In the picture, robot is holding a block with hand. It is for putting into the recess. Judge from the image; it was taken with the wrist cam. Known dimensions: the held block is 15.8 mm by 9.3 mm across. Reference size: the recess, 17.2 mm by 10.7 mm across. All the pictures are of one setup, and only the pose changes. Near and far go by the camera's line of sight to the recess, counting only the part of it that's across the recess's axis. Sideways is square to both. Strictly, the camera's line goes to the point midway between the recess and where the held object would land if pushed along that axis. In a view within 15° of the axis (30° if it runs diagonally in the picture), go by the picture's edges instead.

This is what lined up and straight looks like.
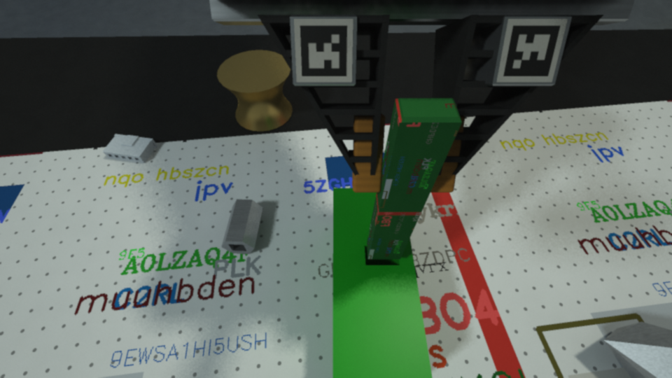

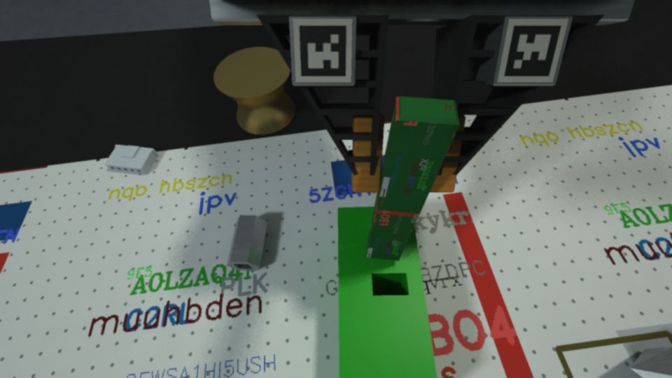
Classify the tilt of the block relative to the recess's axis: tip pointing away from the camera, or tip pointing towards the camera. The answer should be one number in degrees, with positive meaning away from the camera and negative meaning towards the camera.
-5.6
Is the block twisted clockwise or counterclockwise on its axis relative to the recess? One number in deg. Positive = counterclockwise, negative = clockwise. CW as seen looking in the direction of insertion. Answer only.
-6.5
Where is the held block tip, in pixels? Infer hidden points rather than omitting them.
(382, 251)

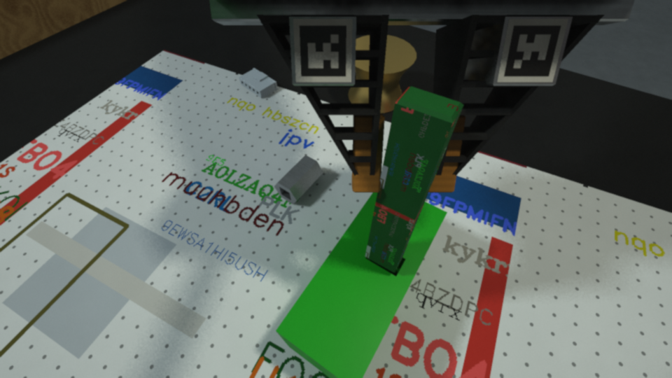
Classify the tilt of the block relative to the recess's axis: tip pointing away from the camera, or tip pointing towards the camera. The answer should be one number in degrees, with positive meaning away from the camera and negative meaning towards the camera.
-4.5
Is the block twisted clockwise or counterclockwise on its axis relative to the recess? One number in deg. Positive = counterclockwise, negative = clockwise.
1.1
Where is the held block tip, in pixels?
(383, 258)

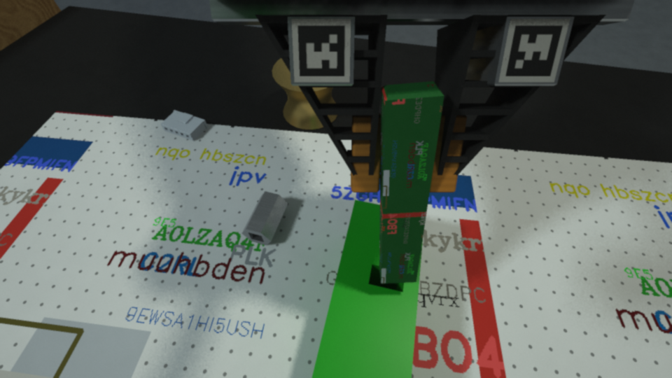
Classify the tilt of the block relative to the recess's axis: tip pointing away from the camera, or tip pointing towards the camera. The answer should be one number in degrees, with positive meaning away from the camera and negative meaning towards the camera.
-10.7
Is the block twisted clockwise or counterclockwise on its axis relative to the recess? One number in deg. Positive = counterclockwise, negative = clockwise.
13.6
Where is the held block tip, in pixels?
(397, 275)

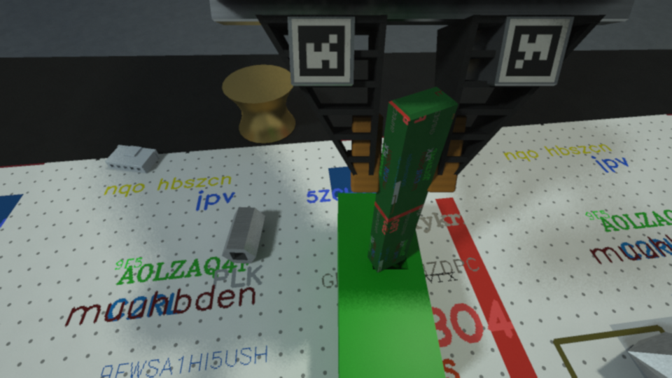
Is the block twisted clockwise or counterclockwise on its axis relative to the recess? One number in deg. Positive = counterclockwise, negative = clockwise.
25.8
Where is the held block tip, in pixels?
(386, 259)

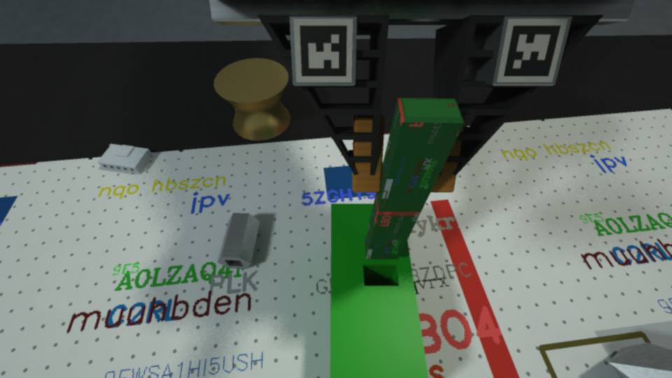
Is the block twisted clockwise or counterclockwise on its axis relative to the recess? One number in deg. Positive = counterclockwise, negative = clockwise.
0.0
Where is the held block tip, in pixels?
(380, 251)

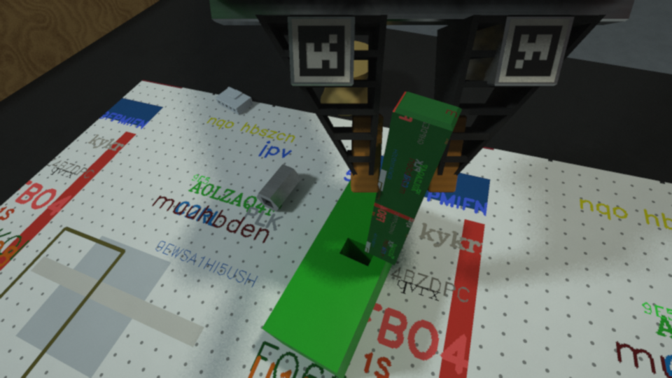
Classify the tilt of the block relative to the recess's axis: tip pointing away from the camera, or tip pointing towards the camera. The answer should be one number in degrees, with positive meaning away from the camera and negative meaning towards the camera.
-0.8
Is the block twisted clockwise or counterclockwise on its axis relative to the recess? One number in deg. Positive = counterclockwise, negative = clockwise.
-0.1
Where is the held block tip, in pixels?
(382, 251)

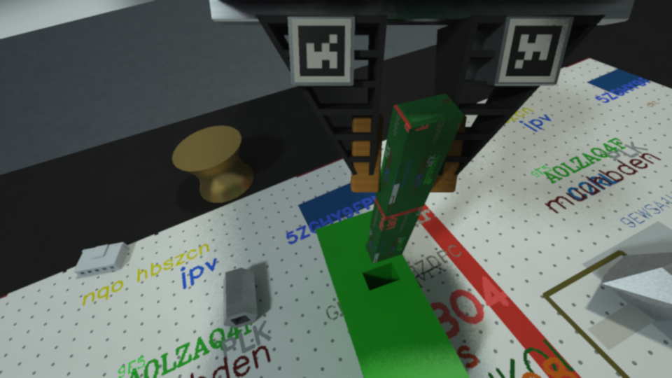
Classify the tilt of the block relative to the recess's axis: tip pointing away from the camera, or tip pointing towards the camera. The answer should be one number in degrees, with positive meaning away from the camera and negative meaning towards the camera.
6.4
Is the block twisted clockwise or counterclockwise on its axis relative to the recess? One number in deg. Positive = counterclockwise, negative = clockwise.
0.7
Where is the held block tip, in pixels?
(383, 251)
